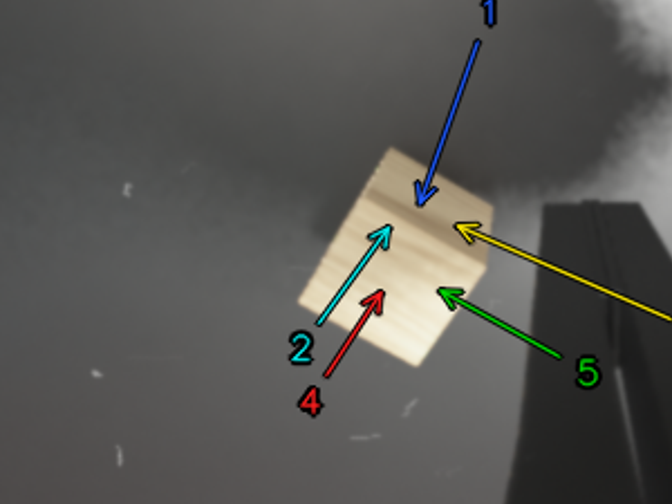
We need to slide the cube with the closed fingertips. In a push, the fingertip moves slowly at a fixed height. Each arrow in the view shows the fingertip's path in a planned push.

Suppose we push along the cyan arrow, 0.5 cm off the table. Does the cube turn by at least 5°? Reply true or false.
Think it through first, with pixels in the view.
The push goes from (318, 323) to (388, 228).
In the view, it goes mostly up.
The center of mass is at (403, 251). Projected to the push's height, it's at (409, 233).
The push's line passes left of the center of mass.
Pushing up, left of the center of mass, turns it clockwise.
Answer: true
